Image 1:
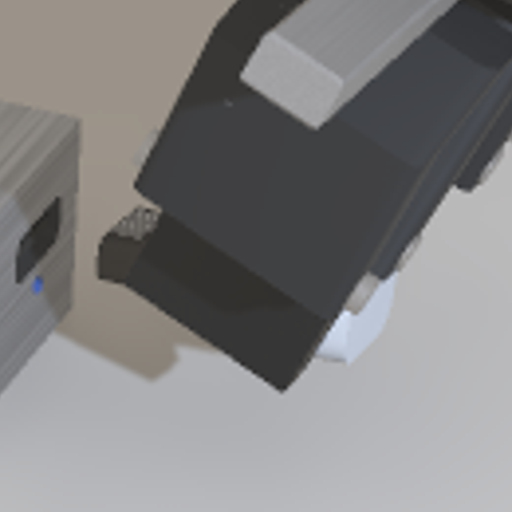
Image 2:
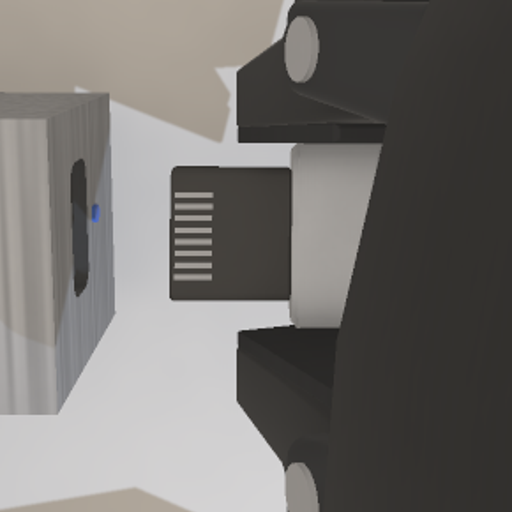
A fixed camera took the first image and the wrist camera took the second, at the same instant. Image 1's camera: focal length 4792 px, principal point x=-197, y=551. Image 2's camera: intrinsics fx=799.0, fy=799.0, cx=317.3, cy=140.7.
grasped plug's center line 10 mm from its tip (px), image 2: x=275, y=232
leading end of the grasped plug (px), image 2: x=172, y=232

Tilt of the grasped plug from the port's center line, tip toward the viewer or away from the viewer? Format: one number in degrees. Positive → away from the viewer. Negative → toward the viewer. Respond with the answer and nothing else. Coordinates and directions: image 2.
-1
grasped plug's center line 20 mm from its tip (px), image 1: x=283, y=283
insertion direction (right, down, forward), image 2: [-1.00, -0.01, -0.05]
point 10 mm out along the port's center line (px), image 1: x=120, y=258
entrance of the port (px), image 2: x=80, y=227
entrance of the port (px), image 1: x=38, y=240

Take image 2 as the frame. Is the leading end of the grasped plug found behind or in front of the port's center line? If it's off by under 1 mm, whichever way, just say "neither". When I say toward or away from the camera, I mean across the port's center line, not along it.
in front

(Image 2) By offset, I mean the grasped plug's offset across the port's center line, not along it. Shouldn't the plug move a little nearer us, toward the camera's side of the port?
No
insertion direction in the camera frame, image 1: [-0.91, -0.23, 0.34]

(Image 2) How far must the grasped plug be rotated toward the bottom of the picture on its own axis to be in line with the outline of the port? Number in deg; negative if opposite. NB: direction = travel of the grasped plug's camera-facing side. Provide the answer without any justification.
9

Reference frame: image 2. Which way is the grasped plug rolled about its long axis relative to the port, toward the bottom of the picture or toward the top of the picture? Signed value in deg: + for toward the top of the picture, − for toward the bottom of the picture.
9
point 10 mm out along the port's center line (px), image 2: x=180, y=227
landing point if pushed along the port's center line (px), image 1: x=39, y=224
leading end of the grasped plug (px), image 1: x=117, y=242
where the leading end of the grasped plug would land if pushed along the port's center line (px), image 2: x=74, y=232

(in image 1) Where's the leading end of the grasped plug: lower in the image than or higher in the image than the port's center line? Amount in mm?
higher, 2 mm

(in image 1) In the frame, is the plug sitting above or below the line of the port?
Above

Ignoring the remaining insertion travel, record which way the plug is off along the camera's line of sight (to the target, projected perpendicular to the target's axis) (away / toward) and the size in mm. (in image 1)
Toward, 1 mm

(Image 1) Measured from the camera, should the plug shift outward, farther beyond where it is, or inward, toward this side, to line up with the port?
Outward
